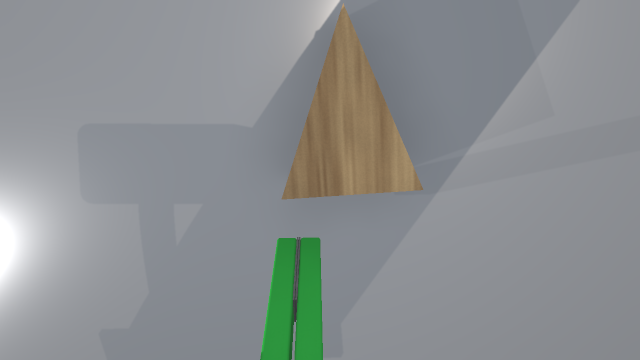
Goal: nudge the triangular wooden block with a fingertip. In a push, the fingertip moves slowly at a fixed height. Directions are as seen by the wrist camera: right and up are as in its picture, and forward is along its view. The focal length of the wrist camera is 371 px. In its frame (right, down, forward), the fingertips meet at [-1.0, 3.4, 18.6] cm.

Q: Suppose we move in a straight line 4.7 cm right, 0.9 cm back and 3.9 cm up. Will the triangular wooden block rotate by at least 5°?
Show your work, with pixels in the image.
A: The push goes from [299, 247] to [397, 169].
In the image, it goes mostly right.
The center of mass is at [345, 130]. Projected to the push's height, it's at [348, 134].
The push's line passes below the center of mass.
Pushing right, below the center of mass, turns it counterclockwise.
Answer: Yes.

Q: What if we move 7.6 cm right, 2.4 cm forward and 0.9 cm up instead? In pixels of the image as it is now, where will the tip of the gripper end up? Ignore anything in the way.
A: [436, 224]

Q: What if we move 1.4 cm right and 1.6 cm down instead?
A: [326, 279]
